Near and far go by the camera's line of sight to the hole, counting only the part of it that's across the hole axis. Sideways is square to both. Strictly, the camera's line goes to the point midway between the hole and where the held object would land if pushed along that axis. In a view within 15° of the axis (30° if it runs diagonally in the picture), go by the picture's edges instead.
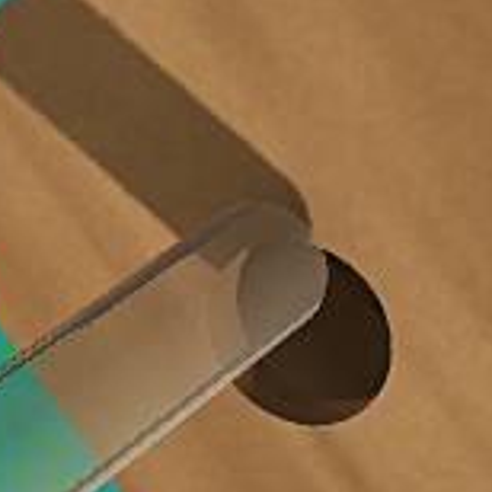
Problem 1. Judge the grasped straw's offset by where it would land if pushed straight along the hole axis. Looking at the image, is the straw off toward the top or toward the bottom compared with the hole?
It's off toward the top of the image.
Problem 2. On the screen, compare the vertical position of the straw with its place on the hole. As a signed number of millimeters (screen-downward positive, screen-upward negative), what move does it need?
+5 mm
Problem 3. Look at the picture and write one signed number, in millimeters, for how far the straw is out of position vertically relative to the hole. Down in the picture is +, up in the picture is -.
-5 mm
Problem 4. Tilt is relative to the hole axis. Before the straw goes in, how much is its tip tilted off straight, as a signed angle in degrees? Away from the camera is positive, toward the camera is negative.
+3°
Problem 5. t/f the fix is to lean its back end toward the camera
false
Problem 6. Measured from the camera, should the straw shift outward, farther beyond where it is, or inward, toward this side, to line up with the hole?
Outward
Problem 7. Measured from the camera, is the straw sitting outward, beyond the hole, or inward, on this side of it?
Inward
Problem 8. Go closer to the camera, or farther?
Farther.
